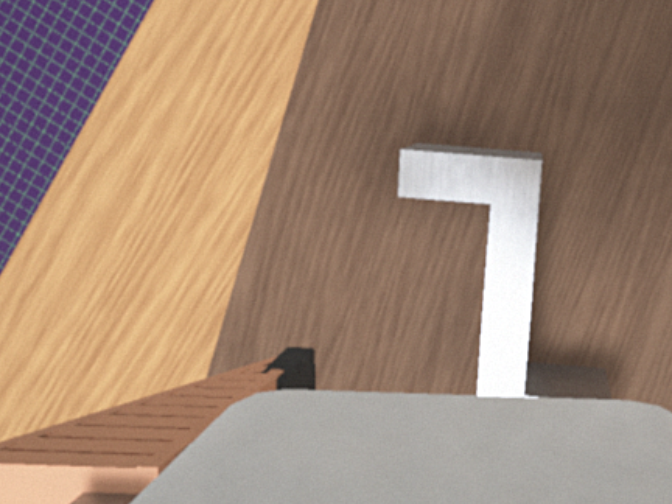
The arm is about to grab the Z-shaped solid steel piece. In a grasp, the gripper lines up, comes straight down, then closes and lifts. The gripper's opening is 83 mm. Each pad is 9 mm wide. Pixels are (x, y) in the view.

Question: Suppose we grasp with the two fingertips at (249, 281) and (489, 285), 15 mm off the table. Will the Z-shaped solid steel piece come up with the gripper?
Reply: No.
